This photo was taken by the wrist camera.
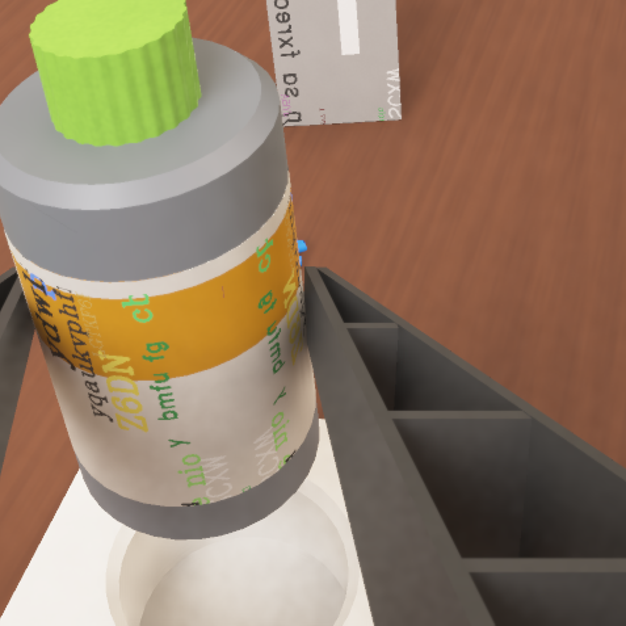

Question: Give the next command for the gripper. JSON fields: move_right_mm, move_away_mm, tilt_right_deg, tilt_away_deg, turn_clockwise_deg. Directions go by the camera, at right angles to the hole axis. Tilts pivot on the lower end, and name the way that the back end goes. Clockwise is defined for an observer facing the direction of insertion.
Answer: {"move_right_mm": 0.7, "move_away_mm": -0.2, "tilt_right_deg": 0, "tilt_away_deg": 0, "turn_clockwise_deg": 0}
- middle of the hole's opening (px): (230, 564)
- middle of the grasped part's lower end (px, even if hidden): (199, 443)
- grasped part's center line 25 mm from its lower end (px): (174, 328)
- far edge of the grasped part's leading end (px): (183, 368)
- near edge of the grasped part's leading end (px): (219, 532)
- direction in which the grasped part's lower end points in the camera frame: [0.16, 0.81, 0.56]
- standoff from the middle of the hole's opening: 31.4 mm
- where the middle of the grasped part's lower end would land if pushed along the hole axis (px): (226, 563)
